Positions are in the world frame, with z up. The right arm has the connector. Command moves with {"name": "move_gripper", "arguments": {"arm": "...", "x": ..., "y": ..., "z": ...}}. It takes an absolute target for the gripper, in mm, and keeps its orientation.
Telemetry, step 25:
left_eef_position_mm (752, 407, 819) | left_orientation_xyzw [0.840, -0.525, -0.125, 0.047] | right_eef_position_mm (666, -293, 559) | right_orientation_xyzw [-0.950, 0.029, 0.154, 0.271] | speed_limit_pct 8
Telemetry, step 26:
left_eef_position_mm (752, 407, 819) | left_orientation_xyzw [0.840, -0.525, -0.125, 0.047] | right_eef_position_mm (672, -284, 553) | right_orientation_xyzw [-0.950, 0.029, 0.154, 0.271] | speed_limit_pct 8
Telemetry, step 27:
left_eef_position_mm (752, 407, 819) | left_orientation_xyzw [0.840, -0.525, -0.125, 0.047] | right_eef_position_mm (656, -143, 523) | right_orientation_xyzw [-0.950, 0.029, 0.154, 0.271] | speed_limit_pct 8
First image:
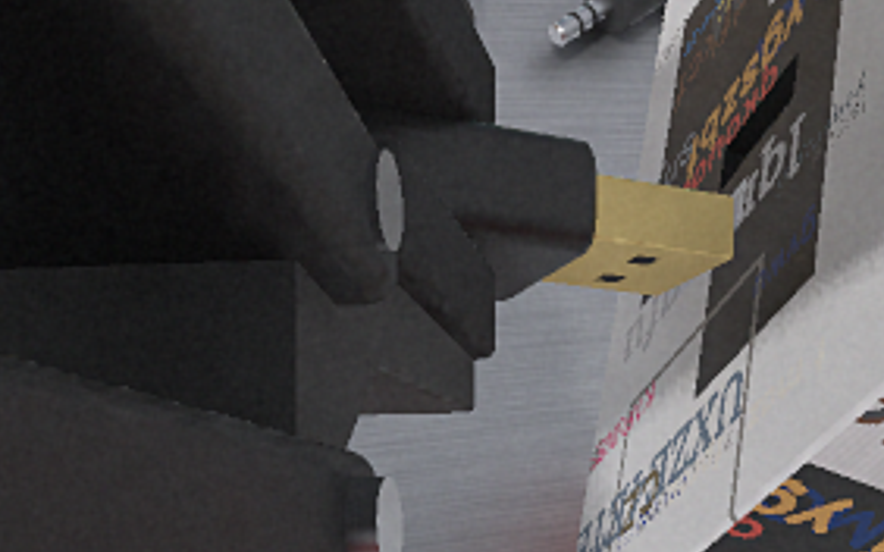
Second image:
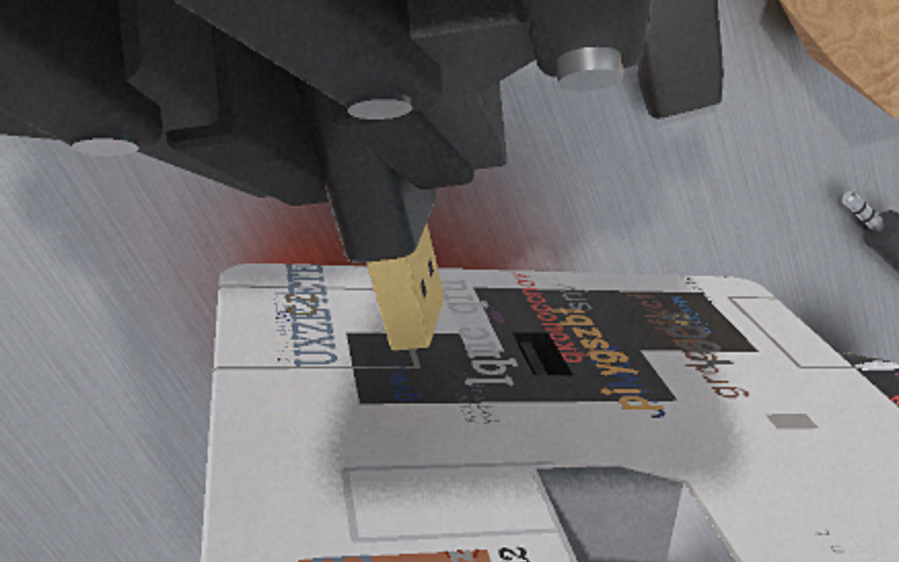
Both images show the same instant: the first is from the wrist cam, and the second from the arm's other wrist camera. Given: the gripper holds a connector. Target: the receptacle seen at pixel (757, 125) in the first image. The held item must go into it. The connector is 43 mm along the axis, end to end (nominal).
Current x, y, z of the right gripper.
(656, -143, 523)

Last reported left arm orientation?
[0.840, -0.525, -0.125, 0.047]

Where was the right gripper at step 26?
(672, -284, 553)

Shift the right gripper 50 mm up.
{"name": "move_gripper", "arguments": {"arm": "right", "x": 656, "y": -143, "z": 573}}
